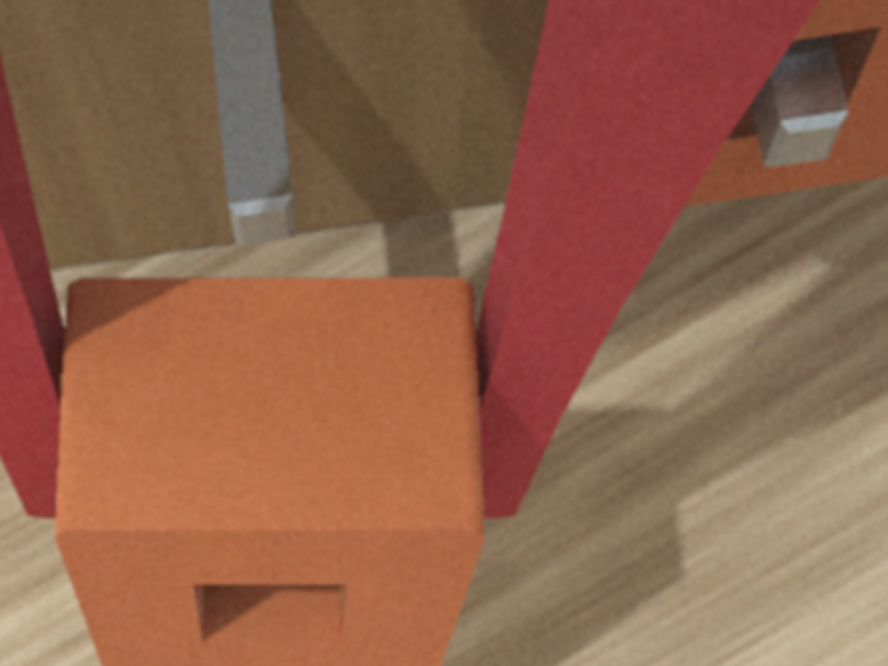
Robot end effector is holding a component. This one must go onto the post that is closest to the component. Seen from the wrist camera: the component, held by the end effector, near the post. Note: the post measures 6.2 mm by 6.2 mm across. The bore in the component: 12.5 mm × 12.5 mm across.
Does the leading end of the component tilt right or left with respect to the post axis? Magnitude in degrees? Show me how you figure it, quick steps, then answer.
Leading end at x=271, y=389
20 mm back along its center line: x=270, y=597
If it were straight, that would be at x=292, y=598
The difference has a component of 21.1 px left
At about 11.65 px/mm, that's 21.1 / 11.65 = 1.8 mm
Its tail end leans asin(1.8 / 20) = 5° that way, so its leading end points right
=> 5 degrees right
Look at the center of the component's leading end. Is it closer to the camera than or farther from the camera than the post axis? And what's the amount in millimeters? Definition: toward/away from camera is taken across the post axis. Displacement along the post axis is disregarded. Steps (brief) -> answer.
Leading end at x=271, y=389, post at x=264, y=227
Gap along the axis ≈ 22.4 mm
Pushed straight on, it lands at x=249, y=174
Its miss has a component of 54.3 px closer to the camera
Scale that way ≈ 6.94 px/mm
Offset = 54.3 / 6.94 = 7.8 mm
=> 7.8 mm closer
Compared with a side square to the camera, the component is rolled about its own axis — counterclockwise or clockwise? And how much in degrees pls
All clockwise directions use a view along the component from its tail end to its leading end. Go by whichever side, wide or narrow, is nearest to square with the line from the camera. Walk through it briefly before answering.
Across its leading end, its midline runs from x=92, y=389 to x=450, y=389
Square to the camera, that would run from x=91, y=389 to x=449, y=390
So it's rolled about 0°
=> 0 degrees
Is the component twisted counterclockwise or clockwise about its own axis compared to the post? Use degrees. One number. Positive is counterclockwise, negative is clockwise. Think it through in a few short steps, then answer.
Across its leading end, its midline runs from x=92, y=389 to x=450, y=389
Matched to the post, that would run from x=95, y=400 to x=451, y=379
So it's rolled about 6° clockwise
=> -6
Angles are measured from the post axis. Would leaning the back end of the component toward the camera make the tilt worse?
Yes
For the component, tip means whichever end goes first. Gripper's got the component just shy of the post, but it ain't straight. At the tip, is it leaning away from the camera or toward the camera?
Away
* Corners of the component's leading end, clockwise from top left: x=63, y=274, x=476, y=274, x=429, y=478, x=113, y=478
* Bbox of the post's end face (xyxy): [238, 209, 289, 245]
